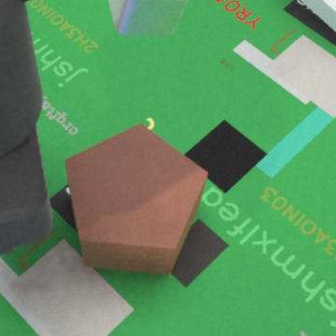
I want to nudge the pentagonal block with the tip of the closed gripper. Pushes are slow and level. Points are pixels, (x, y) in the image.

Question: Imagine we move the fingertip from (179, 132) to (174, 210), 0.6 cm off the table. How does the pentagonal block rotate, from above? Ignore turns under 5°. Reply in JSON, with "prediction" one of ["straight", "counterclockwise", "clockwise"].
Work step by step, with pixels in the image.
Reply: In the image, it goes mostly down.
The center of mass is at (133, 202). Projected to the push's height, it's at (132, 213).
The push's line passes right of the center of mass.
Pushing down, right of the center of mass, turns it clockwise.
Answer: {"prediction": "clockwise"}
